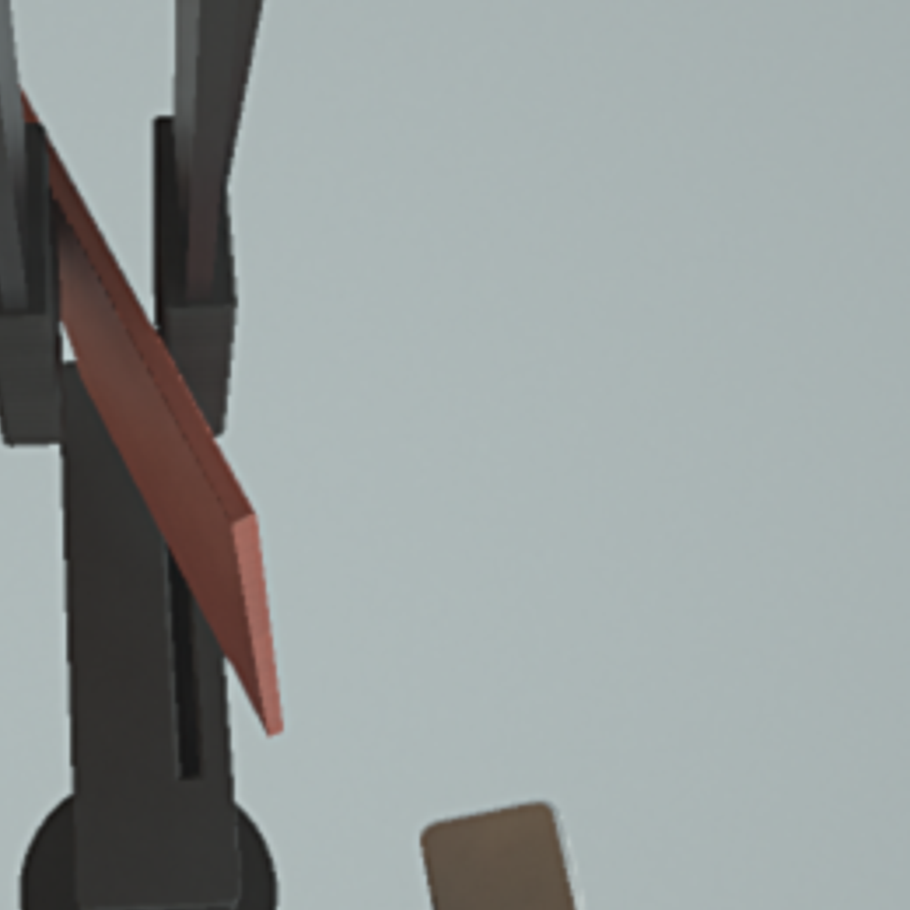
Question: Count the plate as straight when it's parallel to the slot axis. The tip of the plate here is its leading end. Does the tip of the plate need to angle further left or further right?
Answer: Further left

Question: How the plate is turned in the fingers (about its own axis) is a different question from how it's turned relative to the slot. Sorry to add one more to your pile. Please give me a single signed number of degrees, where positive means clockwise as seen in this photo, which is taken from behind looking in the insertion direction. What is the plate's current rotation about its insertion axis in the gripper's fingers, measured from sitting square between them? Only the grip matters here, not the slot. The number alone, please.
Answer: -22

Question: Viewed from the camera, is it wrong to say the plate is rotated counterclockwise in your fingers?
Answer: No

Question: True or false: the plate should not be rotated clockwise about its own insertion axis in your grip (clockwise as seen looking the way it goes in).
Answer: False

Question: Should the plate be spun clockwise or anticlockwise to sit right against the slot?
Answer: clockwise
